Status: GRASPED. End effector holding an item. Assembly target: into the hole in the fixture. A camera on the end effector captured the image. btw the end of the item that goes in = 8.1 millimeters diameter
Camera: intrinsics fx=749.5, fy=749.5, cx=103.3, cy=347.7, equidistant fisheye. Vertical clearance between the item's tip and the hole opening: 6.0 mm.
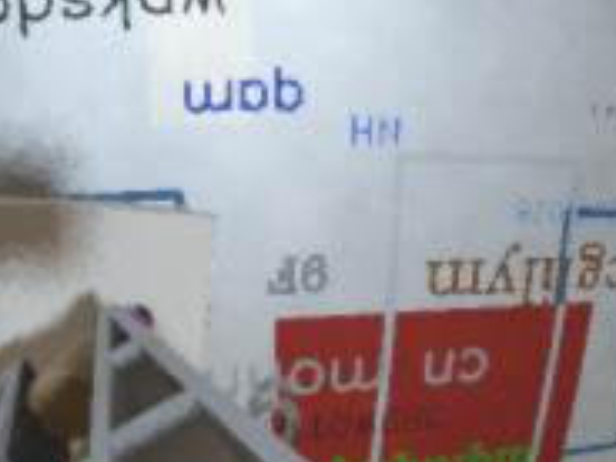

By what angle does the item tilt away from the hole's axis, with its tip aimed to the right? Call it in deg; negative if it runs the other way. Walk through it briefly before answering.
Tip at (133, 324)
30 mm back along its center line: (90, 374)
If it were straight, that would be at (142, 378)
The difference has a component of 51.0 px to the left
At about 5.04 px/mm, that's 51.0 / 5.04 = 10.1 mm
Its back end leans asin(10.1 / 30) = 20° that way, so its tip points to the right
Answer: 20
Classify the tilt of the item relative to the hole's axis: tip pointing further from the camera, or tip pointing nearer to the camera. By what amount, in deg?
Further, 4°
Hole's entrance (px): (135, 322)
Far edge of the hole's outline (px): (138, 337)
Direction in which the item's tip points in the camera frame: [0.32, -0.36, 0.88]
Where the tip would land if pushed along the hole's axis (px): (131, 315)
